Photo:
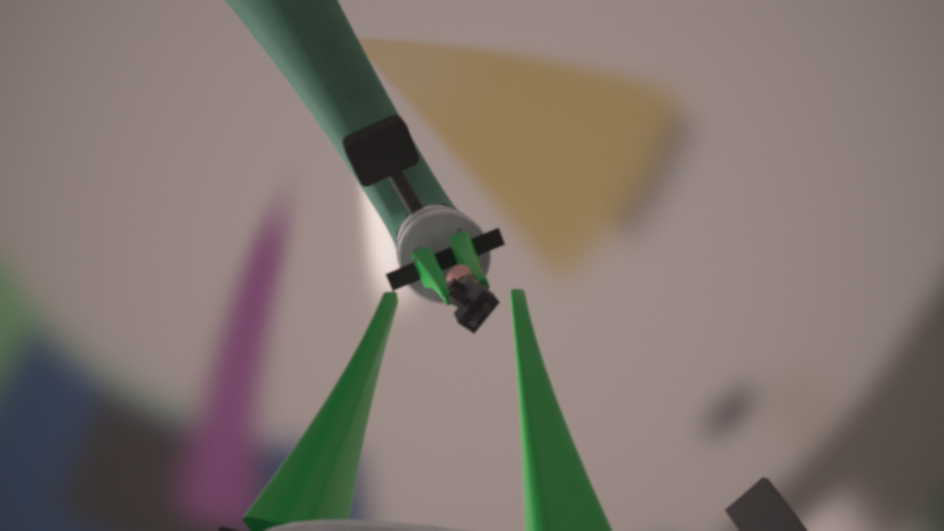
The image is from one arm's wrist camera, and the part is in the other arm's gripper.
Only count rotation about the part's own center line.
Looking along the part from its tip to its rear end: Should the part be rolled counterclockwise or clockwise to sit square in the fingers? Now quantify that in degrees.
31° clockwise

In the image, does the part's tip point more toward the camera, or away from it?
toward

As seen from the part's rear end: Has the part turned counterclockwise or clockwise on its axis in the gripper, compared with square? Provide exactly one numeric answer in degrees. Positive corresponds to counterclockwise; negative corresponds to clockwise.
-31

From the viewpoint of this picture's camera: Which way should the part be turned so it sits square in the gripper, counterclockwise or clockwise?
clockwise
